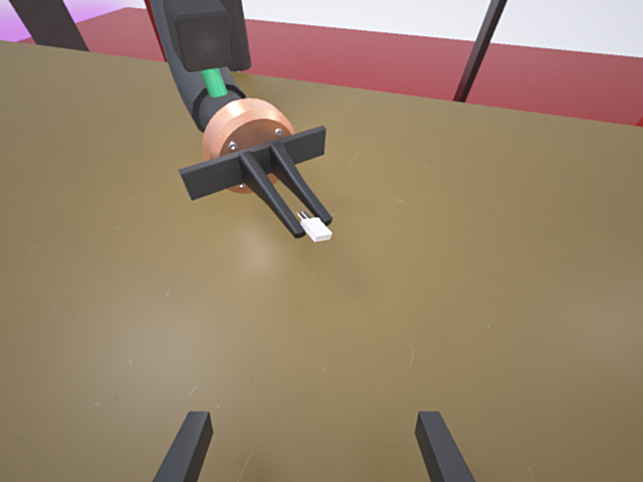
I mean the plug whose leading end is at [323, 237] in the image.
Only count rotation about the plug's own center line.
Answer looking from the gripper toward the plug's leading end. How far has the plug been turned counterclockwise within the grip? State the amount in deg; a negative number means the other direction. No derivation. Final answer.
19
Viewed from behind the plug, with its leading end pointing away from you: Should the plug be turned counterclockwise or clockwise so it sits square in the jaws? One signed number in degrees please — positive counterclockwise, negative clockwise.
-19
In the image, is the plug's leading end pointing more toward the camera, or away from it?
Toward
